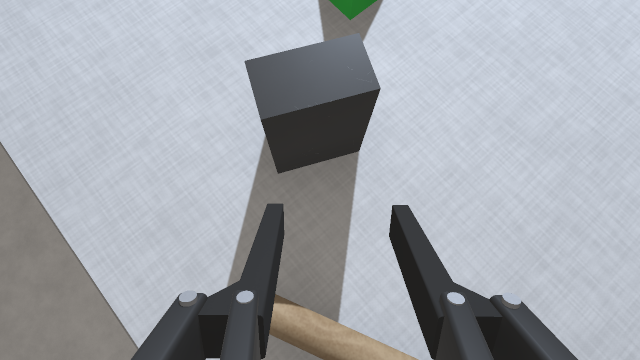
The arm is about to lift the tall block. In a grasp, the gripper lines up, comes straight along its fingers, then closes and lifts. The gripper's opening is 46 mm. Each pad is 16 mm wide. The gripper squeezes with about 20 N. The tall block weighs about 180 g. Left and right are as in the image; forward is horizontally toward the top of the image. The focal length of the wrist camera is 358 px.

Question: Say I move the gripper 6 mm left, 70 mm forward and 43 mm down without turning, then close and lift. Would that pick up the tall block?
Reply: No.

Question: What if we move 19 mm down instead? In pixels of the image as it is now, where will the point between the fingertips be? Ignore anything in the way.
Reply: [334, 227]

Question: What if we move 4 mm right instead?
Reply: [345, 220]

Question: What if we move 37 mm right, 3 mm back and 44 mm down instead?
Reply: [399, 240]

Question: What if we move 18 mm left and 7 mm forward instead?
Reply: [295, 203]
